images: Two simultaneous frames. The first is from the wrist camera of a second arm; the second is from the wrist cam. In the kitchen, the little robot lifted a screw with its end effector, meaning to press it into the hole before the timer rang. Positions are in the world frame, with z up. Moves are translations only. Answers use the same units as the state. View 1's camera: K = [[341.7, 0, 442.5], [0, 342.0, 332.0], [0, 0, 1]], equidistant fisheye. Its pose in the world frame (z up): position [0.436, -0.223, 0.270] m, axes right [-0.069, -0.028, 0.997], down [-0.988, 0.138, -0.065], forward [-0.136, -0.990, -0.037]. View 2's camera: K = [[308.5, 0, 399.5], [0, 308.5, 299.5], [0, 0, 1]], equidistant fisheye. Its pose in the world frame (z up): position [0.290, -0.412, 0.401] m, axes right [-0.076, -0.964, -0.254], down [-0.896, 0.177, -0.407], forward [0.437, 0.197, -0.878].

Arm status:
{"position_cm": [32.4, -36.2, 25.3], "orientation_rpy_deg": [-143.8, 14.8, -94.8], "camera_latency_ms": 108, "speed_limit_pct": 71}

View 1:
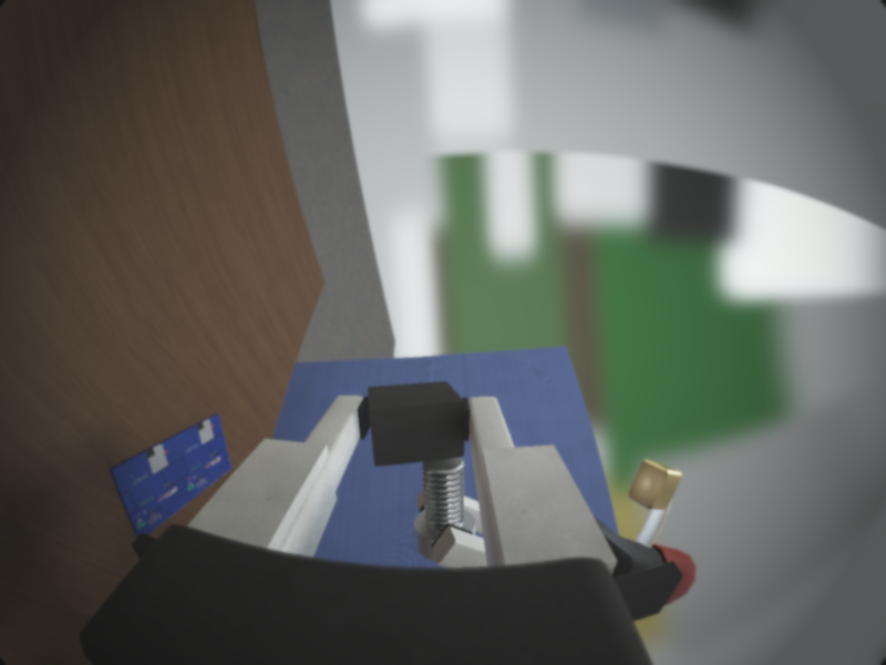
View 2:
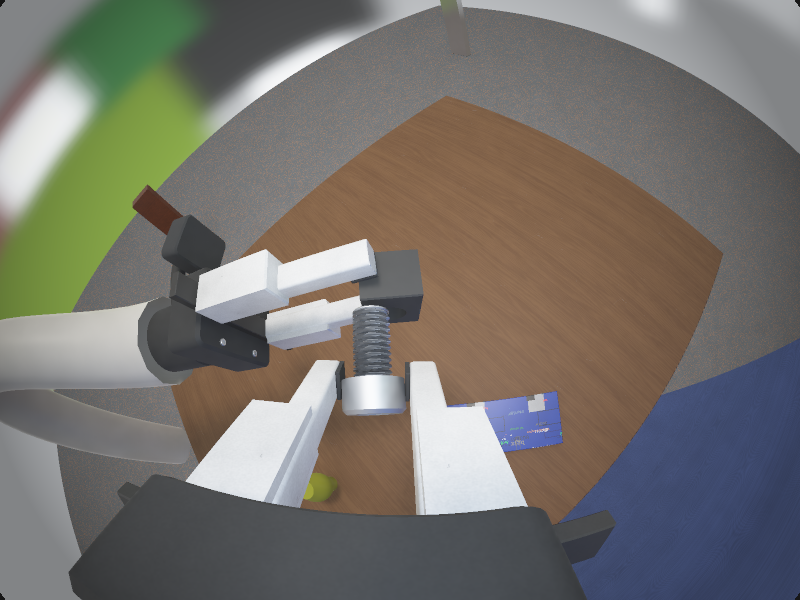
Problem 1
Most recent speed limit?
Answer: 71%
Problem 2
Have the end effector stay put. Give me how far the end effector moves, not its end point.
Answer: [0.0, 0.0, 0.0]
